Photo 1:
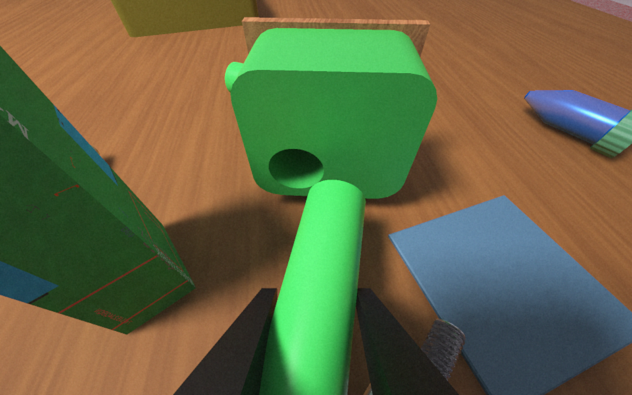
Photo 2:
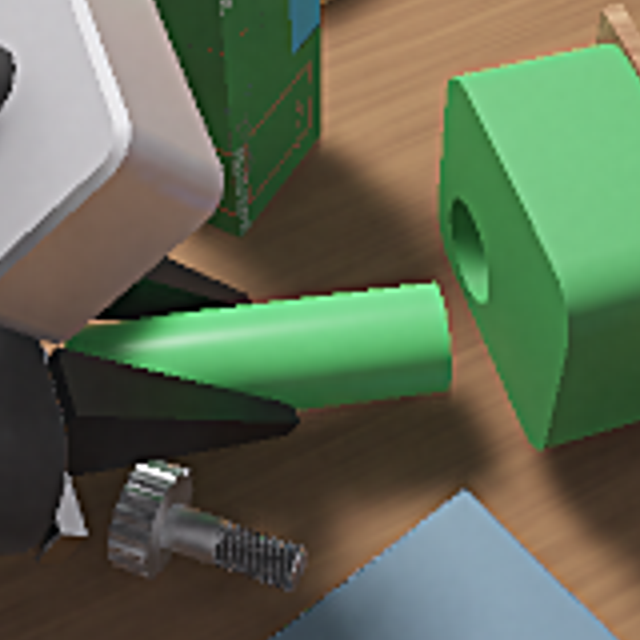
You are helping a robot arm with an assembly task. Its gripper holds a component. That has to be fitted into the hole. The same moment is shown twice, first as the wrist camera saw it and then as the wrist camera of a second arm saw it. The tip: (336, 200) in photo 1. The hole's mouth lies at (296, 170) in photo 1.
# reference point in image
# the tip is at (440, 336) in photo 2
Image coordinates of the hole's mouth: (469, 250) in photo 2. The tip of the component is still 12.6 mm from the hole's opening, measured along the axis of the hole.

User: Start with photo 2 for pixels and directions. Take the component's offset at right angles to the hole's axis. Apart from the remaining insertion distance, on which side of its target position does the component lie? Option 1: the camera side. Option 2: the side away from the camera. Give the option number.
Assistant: 1

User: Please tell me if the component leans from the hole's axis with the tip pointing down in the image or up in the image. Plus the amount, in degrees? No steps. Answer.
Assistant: down, 7 deg

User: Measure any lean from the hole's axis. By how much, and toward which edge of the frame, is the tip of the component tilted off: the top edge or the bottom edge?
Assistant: 7° toward the bottom edge

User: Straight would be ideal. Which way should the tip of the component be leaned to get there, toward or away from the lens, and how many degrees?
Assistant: Away from the lens, 4°

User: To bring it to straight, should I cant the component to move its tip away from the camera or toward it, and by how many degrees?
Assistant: Tip away from the camera, 4°
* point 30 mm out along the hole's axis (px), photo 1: (287, 231)
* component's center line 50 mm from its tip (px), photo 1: (309, 338)
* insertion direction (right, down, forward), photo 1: [0.05, -0.78, 0.62]
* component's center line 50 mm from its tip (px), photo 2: (205, 366)
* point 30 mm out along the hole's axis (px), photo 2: (337, 283)
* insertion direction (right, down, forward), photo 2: [0.96, -0.24, 0.17]
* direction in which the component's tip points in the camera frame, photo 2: [0.99, -0.12, 0.08]
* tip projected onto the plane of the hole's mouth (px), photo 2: (495, 321)
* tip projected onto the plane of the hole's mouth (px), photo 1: (336, 177)

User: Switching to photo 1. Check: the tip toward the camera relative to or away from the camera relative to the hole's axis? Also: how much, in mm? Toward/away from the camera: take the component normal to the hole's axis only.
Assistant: away, 2 mm

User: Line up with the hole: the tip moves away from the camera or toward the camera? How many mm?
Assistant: toward, 2 mm
